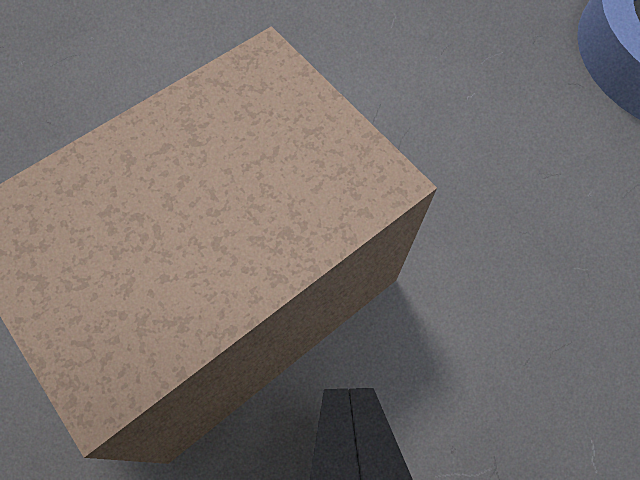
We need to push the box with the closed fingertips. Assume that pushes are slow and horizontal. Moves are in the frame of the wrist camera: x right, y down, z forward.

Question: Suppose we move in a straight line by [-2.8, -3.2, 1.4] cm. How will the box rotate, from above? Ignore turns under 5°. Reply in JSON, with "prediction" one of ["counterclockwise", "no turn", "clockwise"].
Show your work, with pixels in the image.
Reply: The push goes from [348, 403] to [246, 275].
In the image, it goes mostly up.
The center of mass is at [217, 255]. Projected to the push's height, it's at [207, 231].
The push's line passes through the center of mass.
Pushing up, through the center of mass, slides it with almost no turn.
Answer: {"prediction": "no turn"}
